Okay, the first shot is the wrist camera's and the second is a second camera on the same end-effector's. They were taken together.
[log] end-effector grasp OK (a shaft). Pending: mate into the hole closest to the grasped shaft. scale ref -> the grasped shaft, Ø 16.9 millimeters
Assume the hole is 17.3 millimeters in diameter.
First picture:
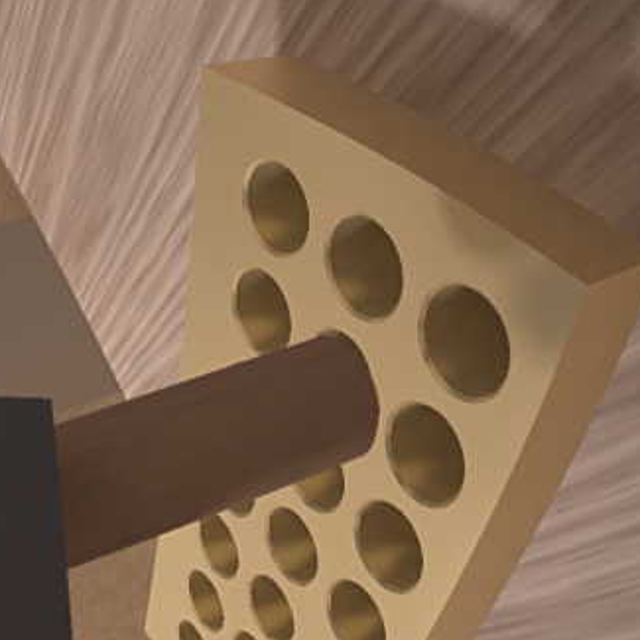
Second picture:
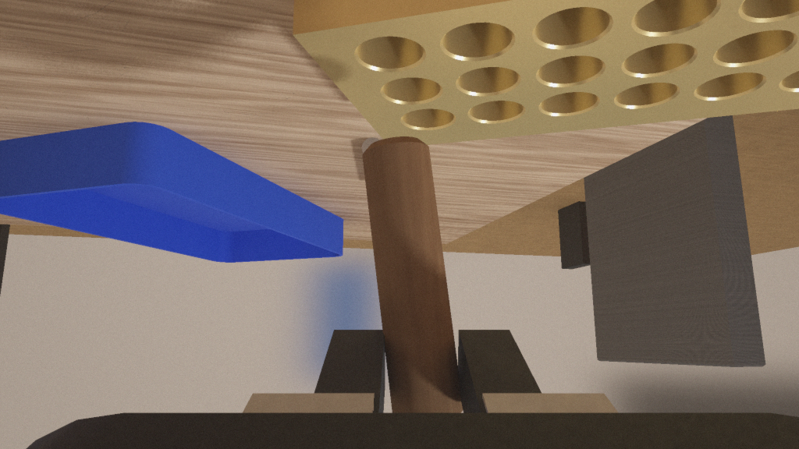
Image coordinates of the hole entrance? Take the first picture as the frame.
(462, 342)
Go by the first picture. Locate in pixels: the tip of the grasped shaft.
(350, 392)
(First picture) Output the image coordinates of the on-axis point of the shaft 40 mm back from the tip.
(83, 489)
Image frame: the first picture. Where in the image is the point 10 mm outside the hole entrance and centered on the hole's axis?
(421, 359)
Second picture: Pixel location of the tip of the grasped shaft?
(394, 144)
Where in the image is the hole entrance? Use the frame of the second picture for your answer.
(390, 55)
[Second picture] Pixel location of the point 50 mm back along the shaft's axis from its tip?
(419, 344)
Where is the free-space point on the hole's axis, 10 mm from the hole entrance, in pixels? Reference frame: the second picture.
(390, 90)
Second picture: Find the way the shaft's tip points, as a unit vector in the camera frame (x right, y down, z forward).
[-0.12, -0.98, 0.13]
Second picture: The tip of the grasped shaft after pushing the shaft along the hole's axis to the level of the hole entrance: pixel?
(394, 55)
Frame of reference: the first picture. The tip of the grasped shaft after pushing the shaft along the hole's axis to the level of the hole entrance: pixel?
(460, 348)
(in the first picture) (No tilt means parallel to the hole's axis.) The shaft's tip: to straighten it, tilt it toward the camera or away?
Away, by 8°.
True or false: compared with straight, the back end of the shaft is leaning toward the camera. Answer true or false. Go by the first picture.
false
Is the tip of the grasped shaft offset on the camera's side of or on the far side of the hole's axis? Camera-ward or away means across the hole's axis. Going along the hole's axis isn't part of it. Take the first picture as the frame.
Far side
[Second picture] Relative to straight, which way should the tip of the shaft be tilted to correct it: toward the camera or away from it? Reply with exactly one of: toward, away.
away
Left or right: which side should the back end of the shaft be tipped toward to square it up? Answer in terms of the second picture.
Left
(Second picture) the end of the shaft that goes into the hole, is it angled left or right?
left
